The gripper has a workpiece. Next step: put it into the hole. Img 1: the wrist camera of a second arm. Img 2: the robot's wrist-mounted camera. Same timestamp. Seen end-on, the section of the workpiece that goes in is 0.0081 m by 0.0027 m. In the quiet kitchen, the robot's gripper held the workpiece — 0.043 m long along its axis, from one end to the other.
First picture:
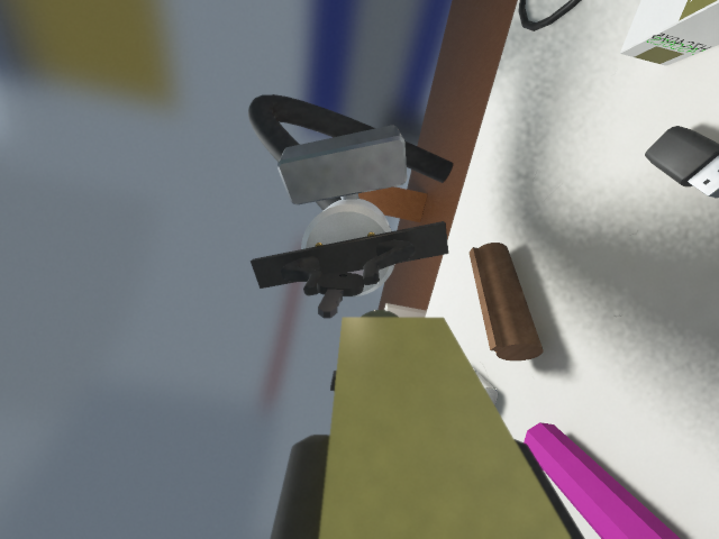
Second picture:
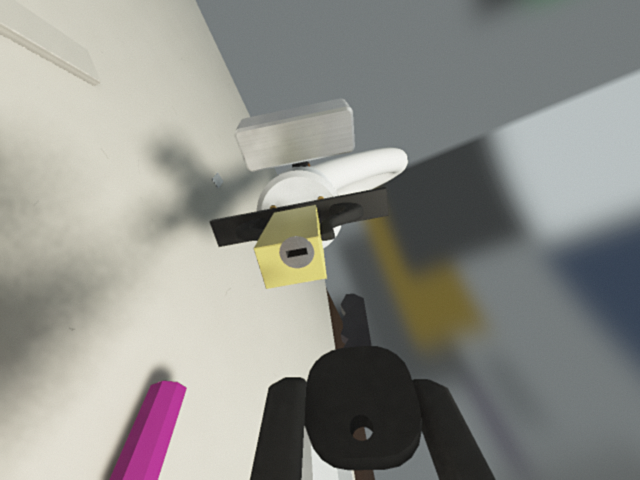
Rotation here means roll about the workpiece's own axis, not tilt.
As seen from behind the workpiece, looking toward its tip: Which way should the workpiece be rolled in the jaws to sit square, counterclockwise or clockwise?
Clockwise

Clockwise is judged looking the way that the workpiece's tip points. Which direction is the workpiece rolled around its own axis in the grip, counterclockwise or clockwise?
Counterclockwise

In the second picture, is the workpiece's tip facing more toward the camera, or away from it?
Away

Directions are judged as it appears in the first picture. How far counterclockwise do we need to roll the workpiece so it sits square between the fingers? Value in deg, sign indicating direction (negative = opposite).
+13

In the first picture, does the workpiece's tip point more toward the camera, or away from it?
Toward
